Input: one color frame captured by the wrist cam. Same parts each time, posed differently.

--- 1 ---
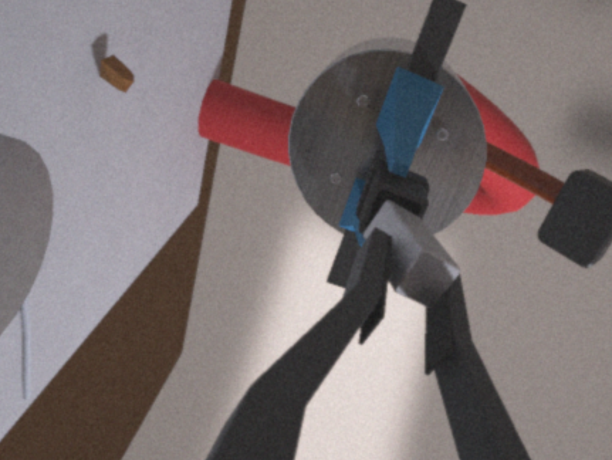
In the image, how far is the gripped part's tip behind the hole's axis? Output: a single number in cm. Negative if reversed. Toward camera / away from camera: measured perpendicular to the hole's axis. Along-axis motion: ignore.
0.16
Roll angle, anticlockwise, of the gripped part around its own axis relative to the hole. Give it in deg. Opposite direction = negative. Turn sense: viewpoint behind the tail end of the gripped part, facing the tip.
-14
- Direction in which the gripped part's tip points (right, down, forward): [-0.34, -0.50, 0.80]

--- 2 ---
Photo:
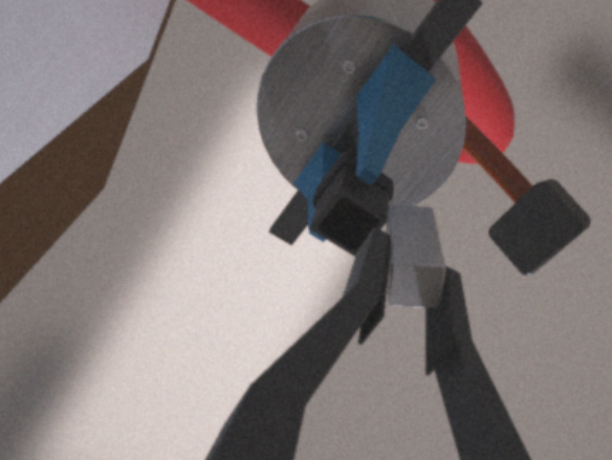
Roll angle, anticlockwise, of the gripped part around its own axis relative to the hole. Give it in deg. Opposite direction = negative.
32
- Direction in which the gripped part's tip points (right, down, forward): [-0.09, -0.57, 0.82]

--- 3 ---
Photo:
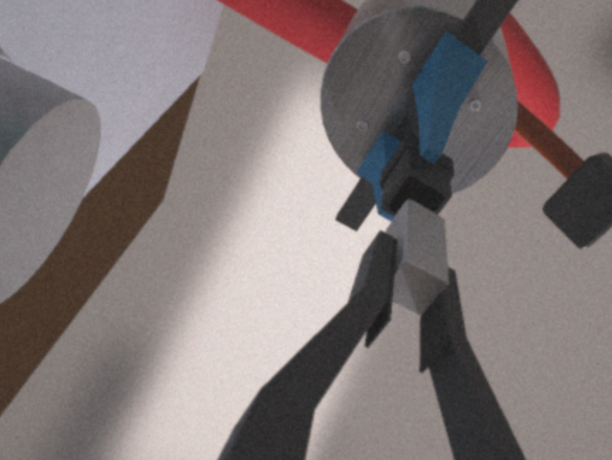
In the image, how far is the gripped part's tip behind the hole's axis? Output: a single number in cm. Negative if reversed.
0.00
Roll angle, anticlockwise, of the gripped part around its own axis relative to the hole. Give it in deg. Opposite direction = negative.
0
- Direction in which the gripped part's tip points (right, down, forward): [0.00, -0.59, 0.81]

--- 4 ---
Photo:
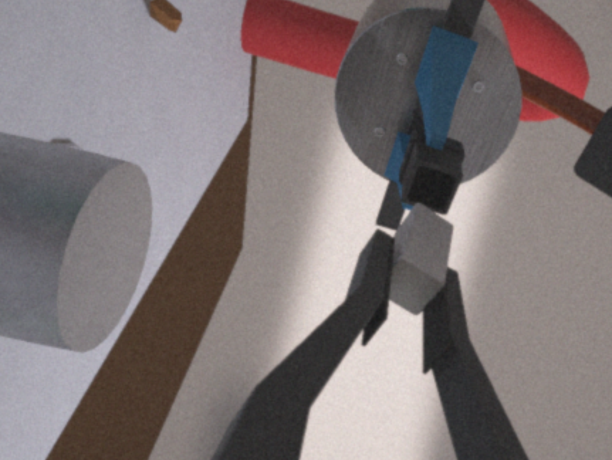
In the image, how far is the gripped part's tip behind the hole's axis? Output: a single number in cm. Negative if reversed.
-0.06
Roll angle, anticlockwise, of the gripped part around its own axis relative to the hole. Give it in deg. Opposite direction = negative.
-14
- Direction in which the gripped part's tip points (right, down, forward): [0.12, -0.54, 0.84]

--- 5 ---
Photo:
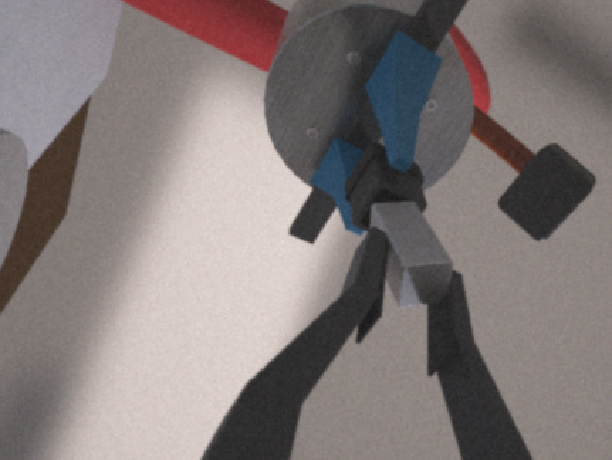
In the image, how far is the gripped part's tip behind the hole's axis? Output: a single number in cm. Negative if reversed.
0.01
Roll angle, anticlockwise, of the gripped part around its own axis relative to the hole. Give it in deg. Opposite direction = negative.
26
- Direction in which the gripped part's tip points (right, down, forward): [-0.32, -0.58, 0.75]

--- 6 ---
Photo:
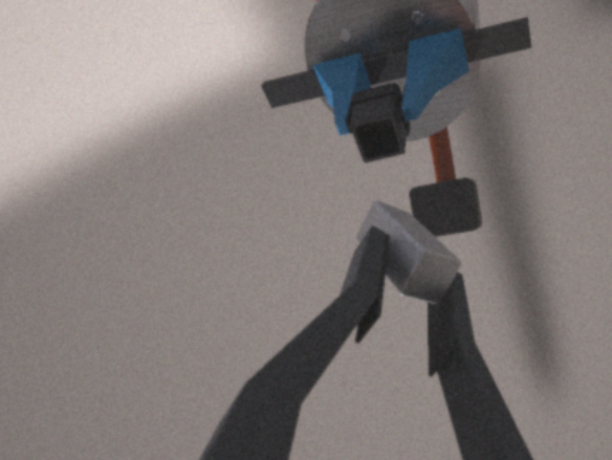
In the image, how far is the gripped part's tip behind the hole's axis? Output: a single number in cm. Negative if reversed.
-0.22
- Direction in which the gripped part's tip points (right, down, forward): [-0.46, -0.49, 0.74]

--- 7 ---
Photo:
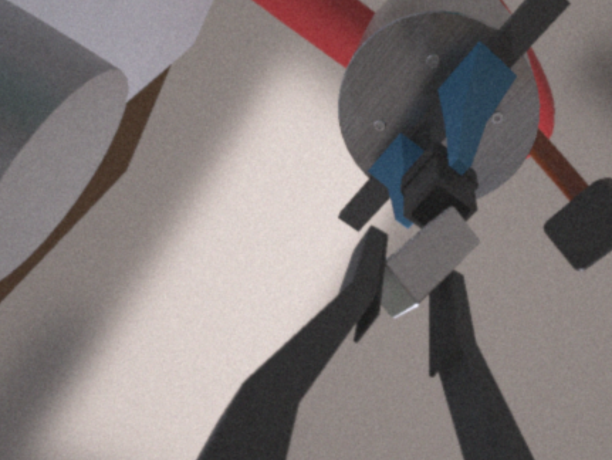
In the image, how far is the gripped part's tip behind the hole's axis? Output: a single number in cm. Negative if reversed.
-0.01
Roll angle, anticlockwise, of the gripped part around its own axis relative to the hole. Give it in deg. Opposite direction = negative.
-2
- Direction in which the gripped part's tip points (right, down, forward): [0.56, -0.54, 0.62]

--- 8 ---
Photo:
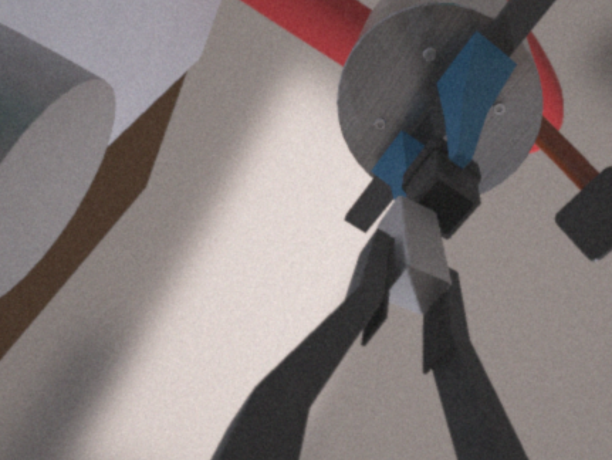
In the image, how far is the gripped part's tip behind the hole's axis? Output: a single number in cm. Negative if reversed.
0.08
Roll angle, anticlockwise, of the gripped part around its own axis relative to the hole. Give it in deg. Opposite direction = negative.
3
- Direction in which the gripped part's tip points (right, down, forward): [-0.11, -0.65, 0.75]
